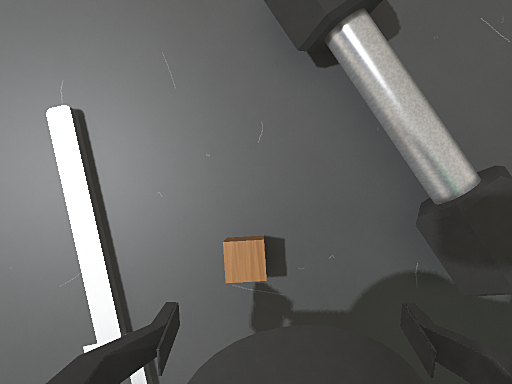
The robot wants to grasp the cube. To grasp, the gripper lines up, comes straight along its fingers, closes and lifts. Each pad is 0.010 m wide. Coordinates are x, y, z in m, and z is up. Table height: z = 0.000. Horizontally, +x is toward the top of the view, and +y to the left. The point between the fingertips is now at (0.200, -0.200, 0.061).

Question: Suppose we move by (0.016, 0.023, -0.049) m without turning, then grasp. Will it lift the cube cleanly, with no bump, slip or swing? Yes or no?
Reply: Yes

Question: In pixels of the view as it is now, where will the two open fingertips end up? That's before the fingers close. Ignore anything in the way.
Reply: (157, 256) and (325, 256)
